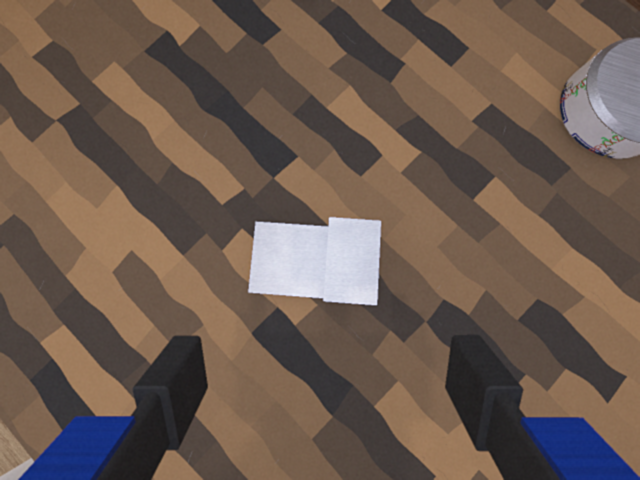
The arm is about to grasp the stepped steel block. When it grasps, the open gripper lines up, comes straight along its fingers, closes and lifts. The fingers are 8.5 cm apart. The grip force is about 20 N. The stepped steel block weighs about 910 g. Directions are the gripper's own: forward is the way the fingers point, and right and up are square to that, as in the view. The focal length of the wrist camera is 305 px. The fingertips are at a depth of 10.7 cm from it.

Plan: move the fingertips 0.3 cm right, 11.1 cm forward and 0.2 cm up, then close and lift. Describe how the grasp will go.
It's held firmly, and lifts cleanly.
